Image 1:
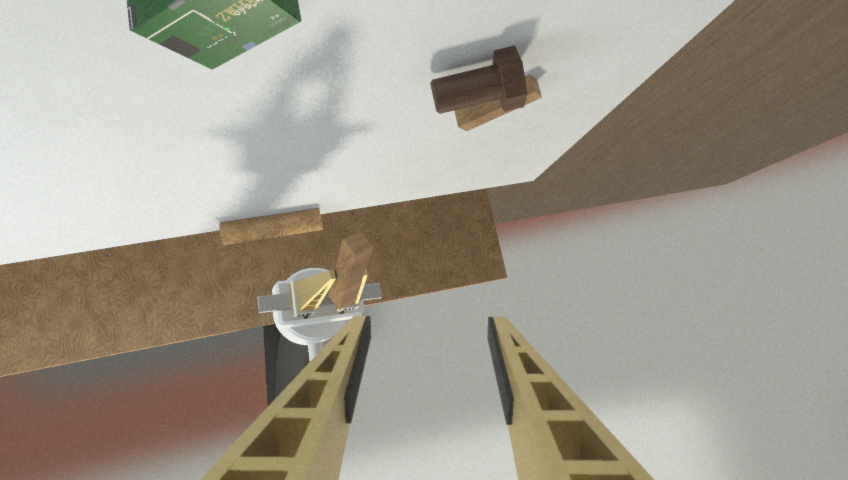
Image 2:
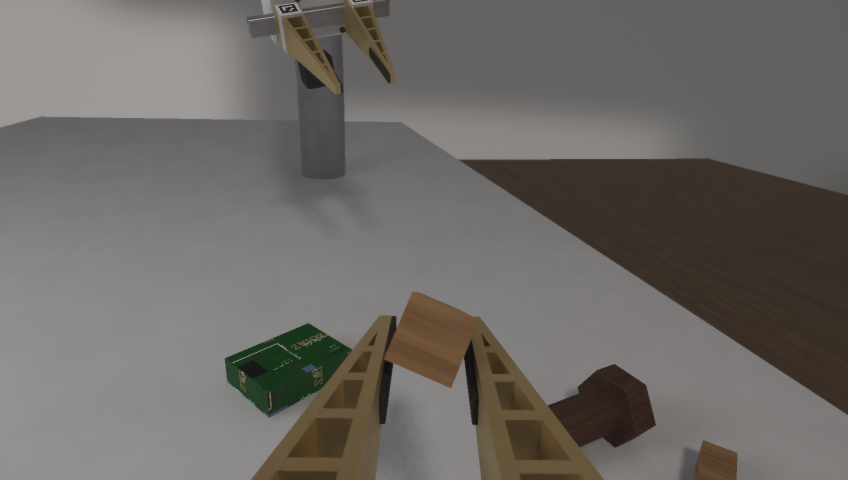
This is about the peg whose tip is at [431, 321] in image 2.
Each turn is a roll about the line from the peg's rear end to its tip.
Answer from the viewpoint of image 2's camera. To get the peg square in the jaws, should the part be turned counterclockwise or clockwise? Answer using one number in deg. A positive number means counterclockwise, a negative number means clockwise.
+23
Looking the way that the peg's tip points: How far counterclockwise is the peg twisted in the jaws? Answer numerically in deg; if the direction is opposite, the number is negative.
-23
